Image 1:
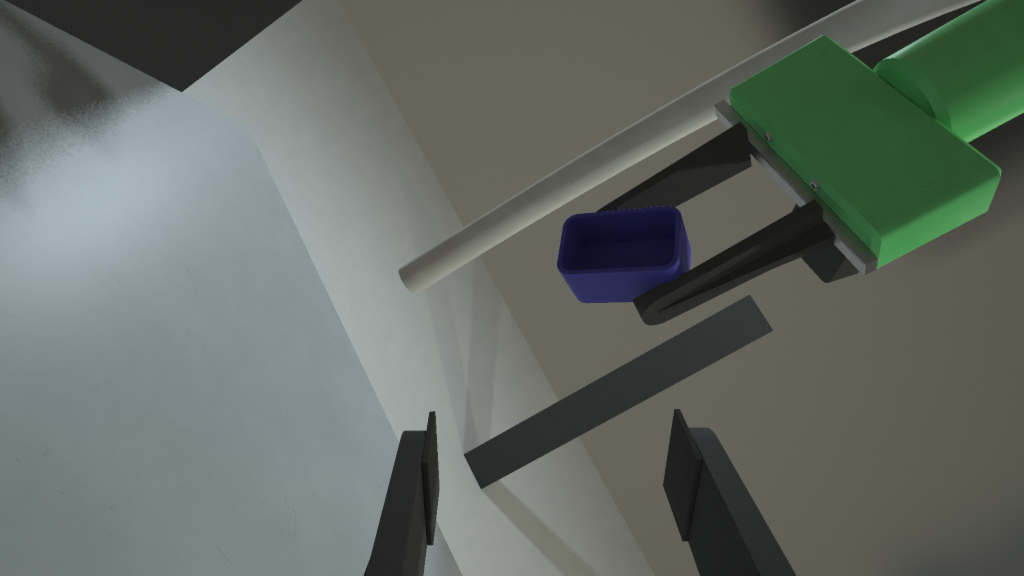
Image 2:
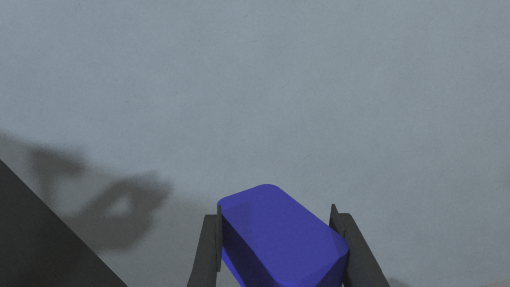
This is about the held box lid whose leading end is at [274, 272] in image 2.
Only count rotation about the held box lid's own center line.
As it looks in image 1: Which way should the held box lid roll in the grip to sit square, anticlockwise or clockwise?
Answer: Anticlockwise
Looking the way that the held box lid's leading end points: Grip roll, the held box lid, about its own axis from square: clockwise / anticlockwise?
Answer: Anticlockwise
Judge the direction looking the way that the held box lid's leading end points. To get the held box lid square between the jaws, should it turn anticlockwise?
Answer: No
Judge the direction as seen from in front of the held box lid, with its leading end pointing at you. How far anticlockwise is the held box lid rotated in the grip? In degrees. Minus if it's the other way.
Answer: -31.1
